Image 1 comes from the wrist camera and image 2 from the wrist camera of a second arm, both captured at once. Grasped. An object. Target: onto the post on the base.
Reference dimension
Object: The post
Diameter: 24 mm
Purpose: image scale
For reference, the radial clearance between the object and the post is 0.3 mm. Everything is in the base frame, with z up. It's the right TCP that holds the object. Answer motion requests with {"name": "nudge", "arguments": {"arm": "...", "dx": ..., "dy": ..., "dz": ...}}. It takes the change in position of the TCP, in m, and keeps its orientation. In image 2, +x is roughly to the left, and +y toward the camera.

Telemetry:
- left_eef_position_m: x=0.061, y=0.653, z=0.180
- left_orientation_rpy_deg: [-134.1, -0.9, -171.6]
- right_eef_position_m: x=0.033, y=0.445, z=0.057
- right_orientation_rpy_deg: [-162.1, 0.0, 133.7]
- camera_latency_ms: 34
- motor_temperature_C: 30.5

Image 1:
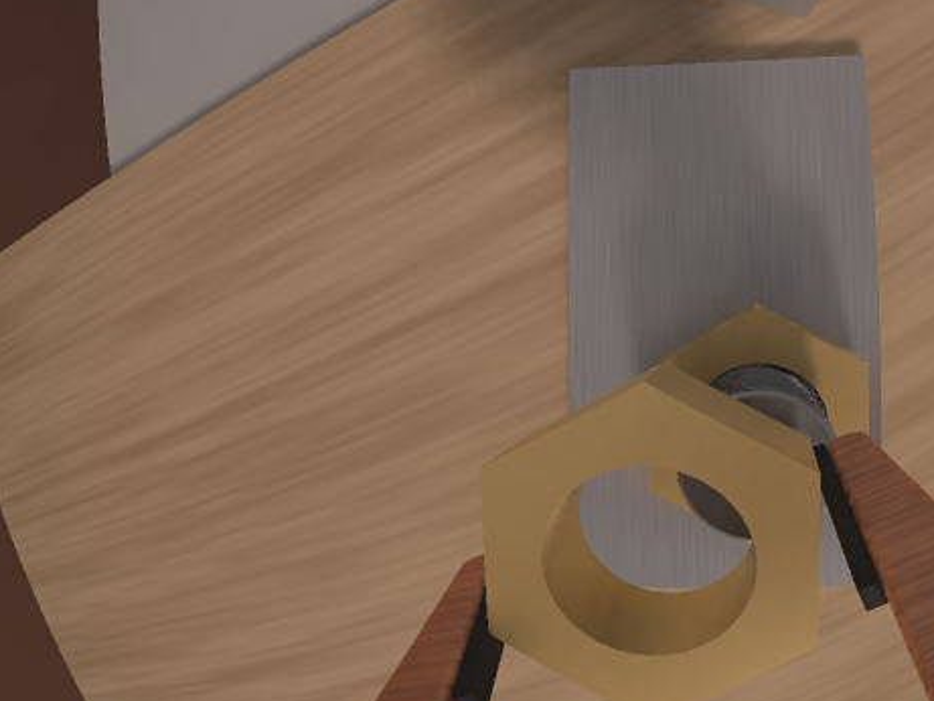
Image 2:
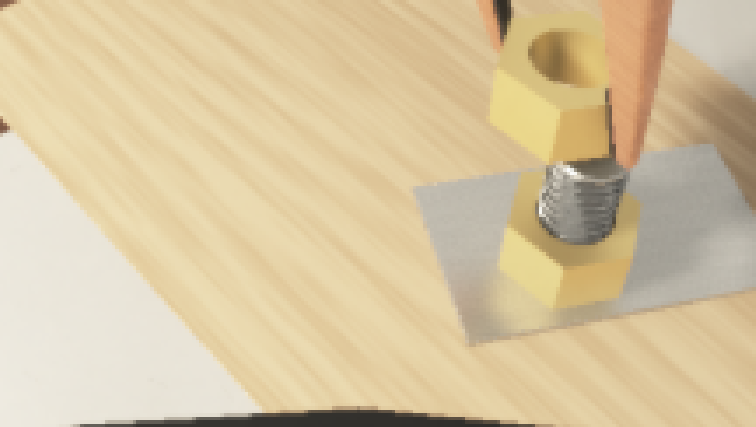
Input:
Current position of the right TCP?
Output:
x=0.033, y=0.445, z=0.057
